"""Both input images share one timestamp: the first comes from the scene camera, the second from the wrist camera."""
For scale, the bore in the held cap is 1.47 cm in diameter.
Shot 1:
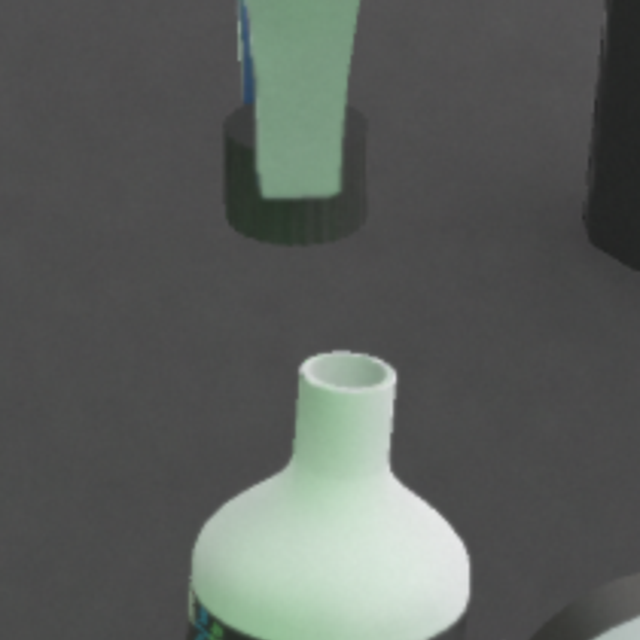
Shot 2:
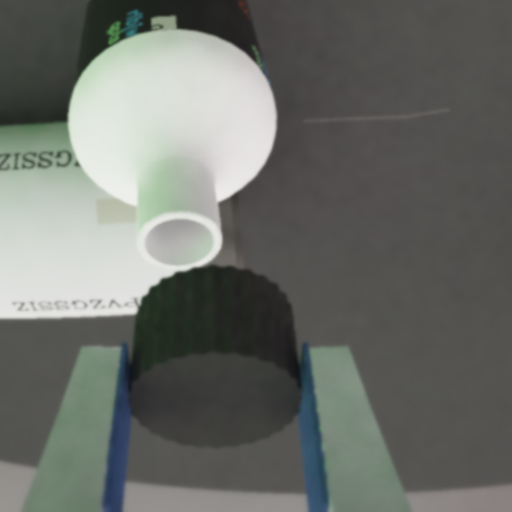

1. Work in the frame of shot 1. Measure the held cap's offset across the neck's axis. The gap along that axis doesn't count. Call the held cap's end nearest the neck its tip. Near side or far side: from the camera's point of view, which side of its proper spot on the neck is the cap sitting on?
Far side
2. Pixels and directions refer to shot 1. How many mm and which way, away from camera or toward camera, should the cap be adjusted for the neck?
2.5 mm toward the camera.
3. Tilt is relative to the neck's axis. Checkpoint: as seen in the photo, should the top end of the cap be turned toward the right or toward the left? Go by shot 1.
right
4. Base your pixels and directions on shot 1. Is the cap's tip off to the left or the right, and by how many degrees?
The right, 3.7°
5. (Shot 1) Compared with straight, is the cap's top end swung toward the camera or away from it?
The top end is swung toward the camera.
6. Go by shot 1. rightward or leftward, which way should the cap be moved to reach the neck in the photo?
rightward
